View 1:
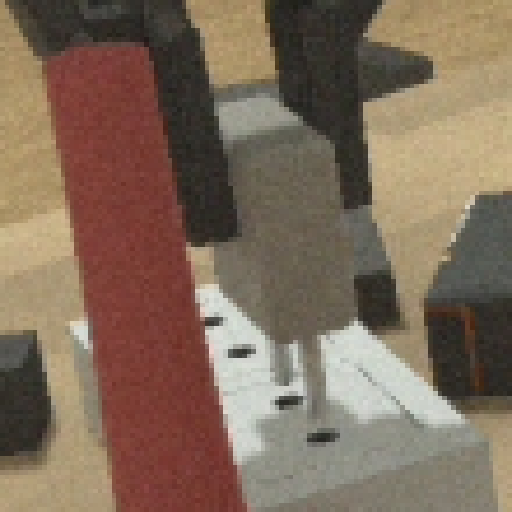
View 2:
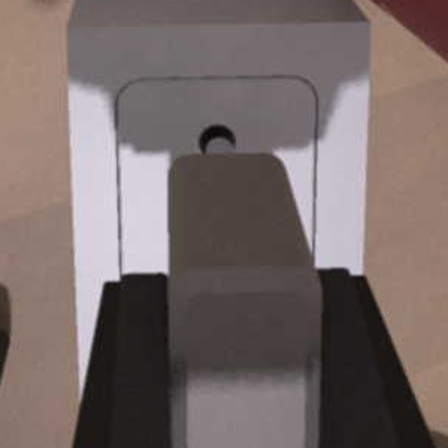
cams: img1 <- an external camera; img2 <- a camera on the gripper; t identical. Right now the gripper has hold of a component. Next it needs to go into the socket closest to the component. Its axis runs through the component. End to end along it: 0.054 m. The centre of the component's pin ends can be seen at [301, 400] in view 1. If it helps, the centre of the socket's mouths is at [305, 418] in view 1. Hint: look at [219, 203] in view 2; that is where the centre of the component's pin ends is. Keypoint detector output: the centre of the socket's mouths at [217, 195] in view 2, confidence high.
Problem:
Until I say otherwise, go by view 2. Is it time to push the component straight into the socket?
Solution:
Yes. It's lined up and straight, so guide it straight in.
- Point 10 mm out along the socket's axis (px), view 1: [296, 369]
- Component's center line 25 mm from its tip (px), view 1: [282, 274]
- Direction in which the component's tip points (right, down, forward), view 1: [0.09, 0.93, 0.36]
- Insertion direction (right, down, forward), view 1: [0.10, 0.92, 0.37]
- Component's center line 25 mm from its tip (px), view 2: [229, 282]
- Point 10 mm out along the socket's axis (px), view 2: [221, 222]
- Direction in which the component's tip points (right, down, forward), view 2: [-0.04, -0.23, 0.97]
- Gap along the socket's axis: 4 mm
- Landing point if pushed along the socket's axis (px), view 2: [217, 193]
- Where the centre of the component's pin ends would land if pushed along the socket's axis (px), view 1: [305, 419]
